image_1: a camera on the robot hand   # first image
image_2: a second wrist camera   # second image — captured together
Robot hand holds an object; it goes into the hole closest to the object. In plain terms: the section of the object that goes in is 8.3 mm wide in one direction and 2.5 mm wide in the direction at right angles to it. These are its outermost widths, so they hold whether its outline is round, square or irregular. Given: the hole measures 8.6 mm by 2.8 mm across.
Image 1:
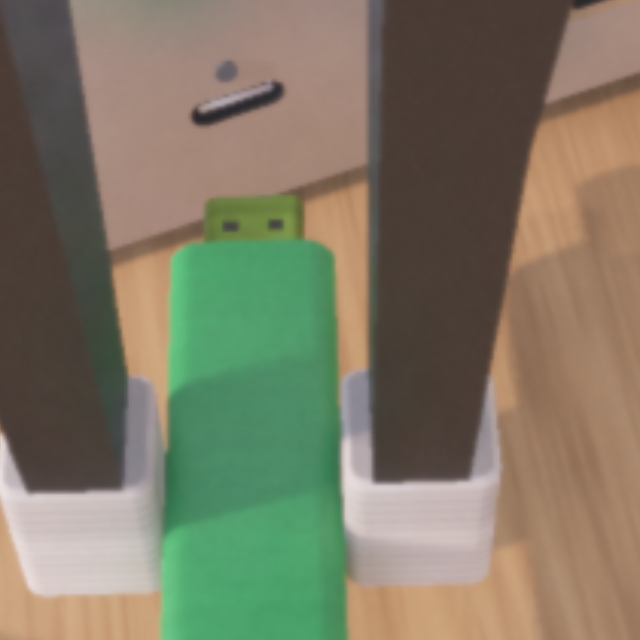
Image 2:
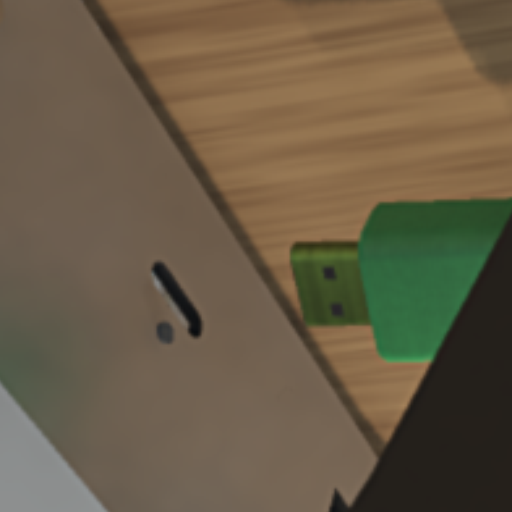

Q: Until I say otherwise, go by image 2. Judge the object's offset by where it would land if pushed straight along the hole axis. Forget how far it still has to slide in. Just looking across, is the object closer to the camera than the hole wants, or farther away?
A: farther away
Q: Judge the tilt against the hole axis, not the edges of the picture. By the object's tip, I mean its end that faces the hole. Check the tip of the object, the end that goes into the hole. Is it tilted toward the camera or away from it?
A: Toward the camera
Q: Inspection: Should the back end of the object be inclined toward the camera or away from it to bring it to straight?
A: The back end should be inclined 8° toward the camera.
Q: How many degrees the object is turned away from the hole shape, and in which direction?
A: 11° clockwise
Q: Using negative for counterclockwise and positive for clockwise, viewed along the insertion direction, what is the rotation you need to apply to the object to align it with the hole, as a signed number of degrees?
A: -11°
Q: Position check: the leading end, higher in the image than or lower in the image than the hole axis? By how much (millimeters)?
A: Lower, 1.0 mm
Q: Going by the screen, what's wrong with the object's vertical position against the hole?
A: It's low
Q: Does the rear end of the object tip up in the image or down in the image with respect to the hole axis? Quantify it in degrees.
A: Down, 10 degrees
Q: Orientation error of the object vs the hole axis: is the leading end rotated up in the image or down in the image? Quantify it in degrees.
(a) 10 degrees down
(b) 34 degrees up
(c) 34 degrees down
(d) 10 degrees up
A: d
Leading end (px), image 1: (254, 203)
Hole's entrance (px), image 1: (237, 103)
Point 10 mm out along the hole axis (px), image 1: (263, 186)
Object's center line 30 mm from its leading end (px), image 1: (255, 516)
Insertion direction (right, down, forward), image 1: [-0.24, -0.78, 0.58]
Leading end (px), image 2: (299, 284)
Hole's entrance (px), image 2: (177, 299)
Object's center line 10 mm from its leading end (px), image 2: (411, 281)
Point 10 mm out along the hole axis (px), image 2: (277, 278)
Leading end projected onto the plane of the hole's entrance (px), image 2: (184, 310)
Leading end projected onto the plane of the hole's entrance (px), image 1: (224, 107)
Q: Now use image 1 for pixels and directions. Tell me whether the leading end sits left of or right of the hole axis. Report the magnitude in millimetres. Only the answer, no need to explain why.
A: Left, 1.2 mm
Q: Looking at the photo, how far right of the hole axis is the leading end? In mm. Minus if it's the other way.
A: -1.2
